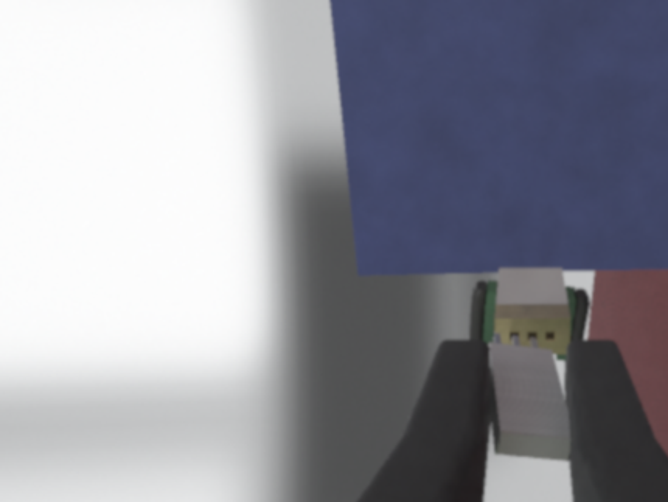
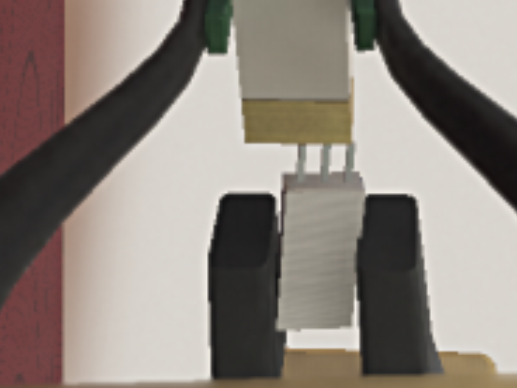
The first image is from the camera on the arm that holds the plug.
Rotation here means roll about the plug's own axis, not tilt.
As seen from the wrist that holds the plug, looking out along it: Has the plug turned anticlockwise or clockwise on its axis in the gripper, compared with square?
Clockwise
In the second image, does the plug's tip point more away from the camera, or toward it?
Toward
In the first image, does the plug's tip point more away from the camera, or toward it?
Away
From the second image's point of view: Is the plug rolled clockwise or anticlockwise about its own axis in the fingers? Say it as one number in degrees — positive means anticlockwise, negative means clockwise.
12.0
